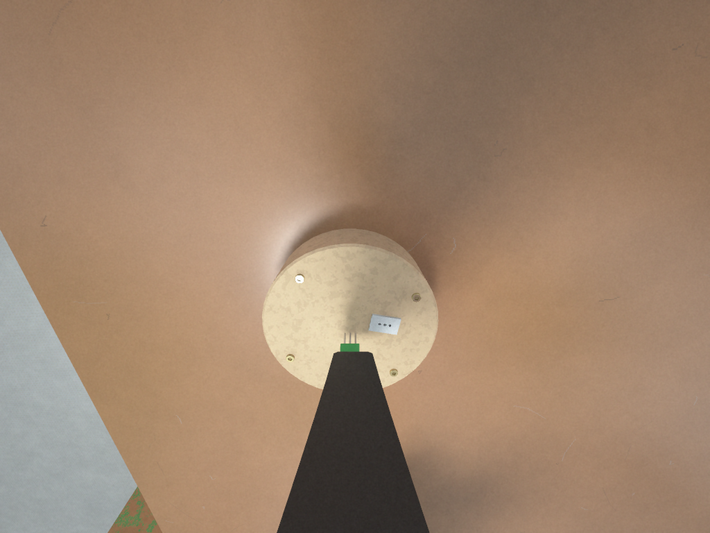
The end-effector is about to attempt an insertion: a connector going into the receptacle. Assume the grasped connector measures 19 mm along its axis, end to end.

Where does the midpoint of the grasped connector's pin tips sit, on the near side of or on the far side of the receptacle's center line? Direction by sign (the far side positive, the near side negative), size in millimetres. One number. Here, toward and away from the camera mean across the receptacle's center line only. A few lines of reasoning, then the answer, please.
Tip at (350, 333), receptacle at (384, 325)
Gap along the axis ≈ 1.1 mm
Pushed straight in, it lands at (350, 332)
Its miss has a component of 4.3 px to the far side
Scale that way ≈ 1.75 px/mm
Offset = 4.3 / 1.75 = 2.5 mm
Final answer: 2.5
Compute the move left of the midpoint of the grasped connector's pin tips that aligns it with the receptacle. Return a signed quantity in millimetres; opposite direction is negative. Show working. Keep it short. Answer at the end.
Tip at (350, 333), receptacle at (384, 325)
Gap along the axis ≈ 1.1 mm
Pushed straight in, it lands at (350, 332)
Its miss has a component of 35.2 px left
Scale that way ≈ 2.08 px/mm
Offset = 35.2 / 2.08 = 16.9 mm
Final answer: -16.9
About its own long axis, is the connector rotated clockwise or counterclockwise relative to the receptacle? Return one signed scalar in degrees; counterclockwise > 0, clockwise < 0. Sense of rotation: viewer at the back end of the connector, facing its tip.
10
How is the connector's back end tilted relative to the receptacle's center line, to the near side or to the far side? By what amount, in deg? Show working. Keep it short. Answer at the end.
Tip at (350, 333)
10 mm back along its center line: (349, 350)
If it were straight, that would be at (349, 347)
The difference has a component of 3.6 px to the far side
At about 1.83 px/mm, that's 3.6 / 1.83 = 2.0 mm
Its back end leans asin(2.0 / 10) = 12° that way, so its tip points to the near side
Final answer: 12 deg to the far side
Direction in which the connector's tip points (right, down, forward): [0.00, -0.55, 0.84]
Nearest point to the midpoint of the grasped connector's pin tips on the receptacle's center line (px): (385, 326)
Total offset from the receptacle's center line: 17.1 mm
